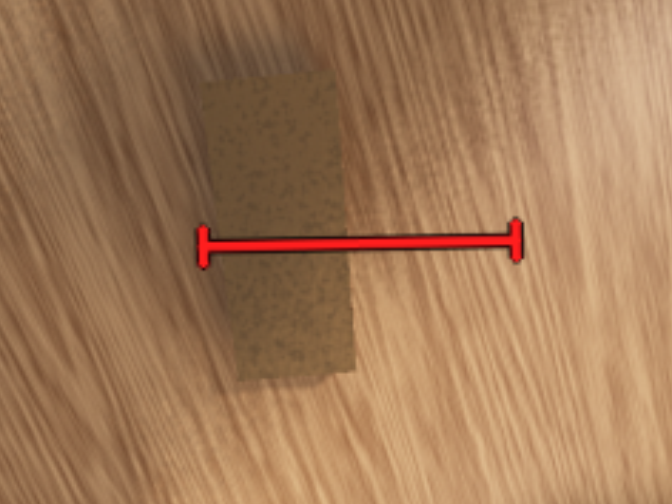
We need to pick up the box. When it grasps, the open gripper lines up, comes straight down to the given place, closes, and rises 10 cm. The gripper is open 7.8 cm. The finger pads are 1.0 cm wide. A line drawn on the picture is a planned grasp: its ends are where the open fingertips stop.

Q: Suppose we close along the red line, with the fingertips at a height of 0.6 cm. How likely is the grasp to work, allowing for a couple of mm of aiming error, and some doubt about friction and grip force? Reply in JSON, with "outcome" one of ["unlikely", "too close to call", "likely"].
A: {"outcome": "likely"}
